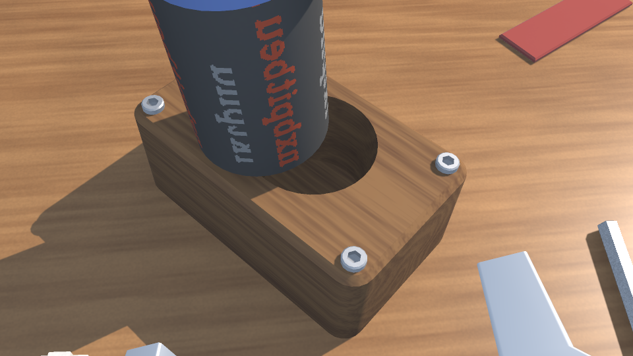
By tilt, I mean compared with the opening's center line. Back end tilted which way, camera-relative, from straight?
Toward the camera.
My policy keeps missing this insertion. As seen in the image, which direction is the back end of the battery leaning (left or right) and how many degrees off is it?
Left, 5.0 degrees
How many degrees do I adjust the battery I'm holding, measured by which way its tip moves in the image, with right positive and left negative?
-5.0°
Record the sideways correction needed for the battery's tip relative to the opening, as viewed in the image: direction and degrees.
Left, 5.0°
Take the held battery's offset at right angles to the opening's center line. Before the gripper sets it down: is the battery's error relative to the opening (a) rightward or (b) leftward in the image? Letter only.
b
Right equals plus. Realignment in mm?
12 mm
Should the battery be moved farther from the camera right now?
No
